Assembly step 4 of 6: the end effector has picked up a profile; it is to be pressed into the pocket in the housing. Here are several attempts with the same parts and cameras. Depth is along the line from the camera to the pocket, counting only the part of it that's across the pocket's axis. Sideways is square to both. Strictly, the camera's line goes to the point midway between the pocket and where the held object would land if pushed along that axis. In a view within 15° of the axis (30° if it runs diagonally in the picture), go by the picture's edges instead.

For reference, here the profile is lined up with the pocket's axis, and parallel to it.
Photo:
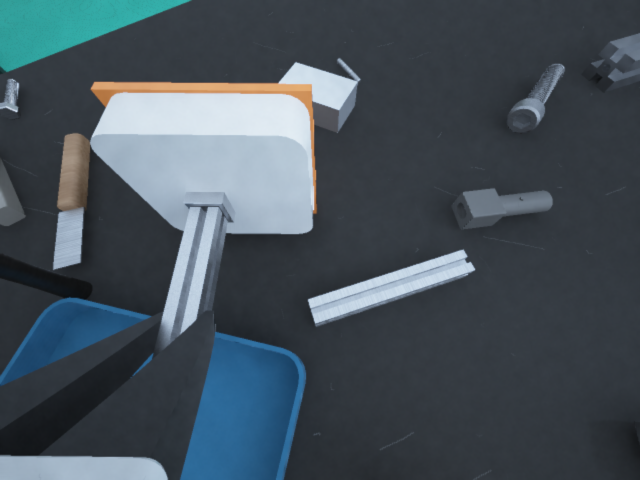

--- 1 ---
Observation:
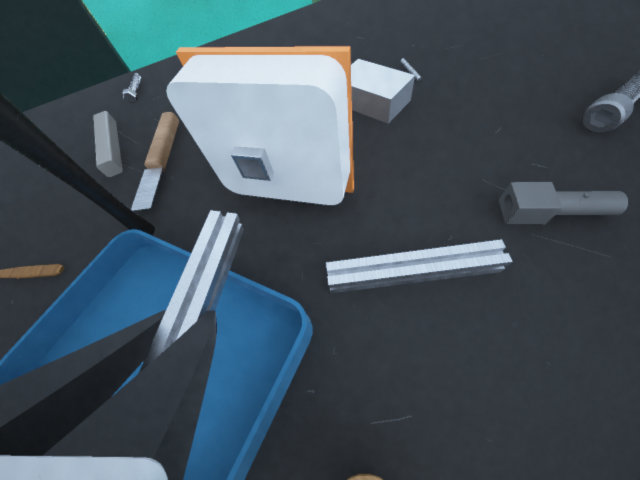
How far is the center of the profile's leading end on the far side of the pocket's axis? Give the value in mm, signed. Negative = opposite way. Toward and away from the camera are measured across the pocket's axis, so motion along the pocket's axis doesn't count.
+2.7
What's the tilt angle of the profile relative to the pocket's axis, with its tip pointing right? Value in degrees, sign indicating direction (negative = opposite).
-3
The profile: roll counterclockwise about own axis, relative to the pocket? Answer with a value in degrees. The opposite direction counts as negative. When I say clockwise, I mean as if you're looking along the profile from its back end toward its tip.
-7
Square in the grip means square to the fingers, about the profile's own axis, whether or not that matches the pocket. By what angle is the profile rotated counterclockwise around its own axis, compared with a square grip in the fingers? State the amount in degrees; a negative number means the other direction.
-1
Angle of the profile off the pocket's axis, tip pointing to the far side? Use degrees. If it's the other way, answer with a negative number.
+5
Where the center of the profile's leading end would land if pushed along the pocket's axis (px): (251, 171)
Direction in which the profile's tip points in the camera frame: [0.14, -0.86, 0.49]
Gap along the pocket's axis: 37.6 mm

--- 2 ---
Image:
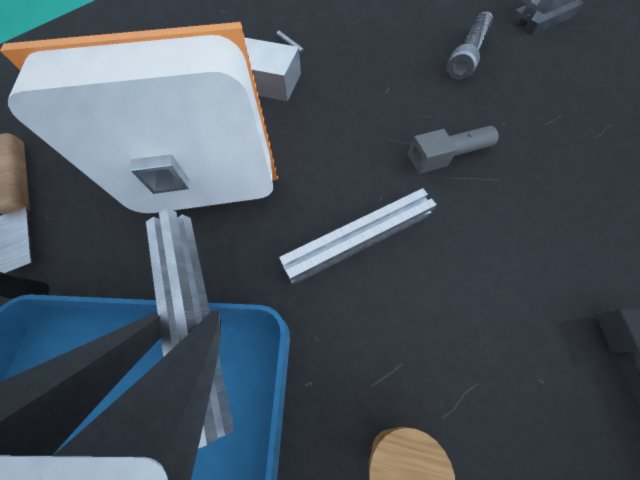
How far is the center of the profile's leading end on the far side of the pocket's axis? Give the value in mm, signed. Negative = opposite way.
+10.5
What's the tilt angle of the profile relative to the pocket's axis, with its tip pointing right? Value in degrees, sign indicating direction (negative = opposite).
-10
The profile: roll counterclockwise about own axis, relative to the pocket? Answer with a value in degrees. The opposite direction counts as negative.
+23
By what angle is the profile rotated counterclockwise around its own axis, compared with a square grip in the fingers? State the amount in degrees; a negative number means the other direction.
+23
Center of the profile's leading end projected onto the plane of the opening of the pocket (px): (170, 193)
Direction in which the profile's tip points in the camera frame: [-0.35, -0.86, 0.38]
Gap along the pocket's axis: 17.2 mm

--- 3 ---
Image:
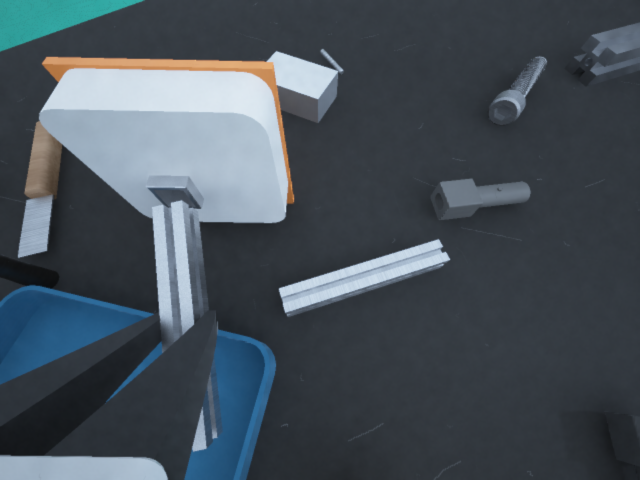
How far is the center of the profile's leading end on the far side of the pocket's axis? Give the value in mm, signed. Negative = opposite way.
-4.6
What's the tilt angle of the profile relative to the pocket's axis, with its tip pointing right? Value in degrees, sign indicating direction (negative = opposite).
-16
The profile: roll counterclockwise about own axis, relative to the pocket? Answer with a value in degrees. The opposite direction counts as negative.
+6
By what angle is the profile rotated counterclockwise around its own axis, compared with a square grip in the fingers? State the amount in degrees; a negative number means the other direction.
+4
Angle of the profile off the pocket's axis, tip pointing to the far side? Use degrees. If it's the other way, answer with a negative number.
-2
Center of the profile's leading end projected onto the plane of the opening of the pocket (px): (180, 195)
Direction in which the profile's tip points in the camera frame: [-0.21, -0.95, 0.23]
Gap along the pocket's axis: 8.5 mm
